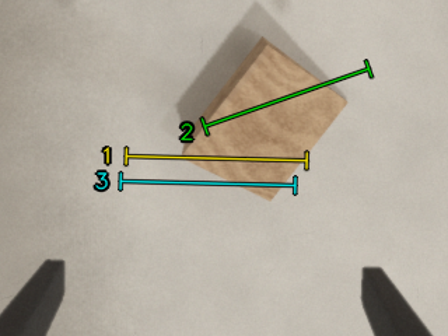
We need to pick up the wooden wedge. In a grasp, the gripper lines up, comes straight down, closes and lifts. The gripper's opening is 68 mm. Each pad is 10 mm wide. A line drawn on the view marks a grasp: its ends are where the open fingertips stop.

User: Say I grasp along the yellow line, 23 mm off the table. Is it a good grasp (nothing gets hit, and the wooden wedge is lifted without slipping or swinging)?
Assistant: No.
